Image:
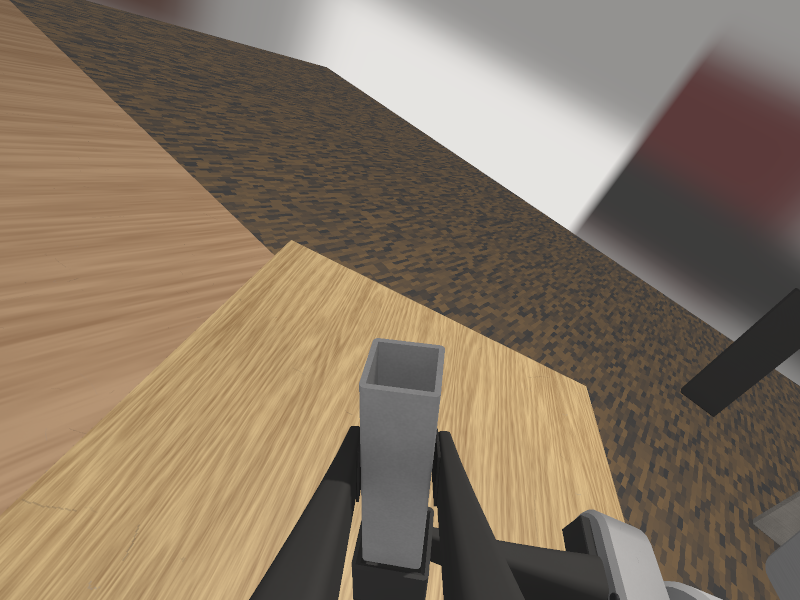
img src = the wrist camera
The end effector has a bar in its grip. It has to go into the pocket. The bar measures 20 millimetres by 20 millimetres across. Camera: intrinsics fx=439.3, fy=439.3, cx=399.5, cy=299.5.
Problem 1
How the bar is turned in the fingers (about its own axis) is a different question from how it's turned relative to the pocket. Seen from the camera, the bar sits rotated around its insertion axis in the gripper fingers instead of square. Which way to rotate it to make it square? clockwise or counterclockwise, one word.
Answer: counterclockwise

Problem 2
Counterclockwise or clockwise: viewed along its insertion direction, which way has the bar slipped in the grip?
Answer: It has slipped clockwise in the grip.
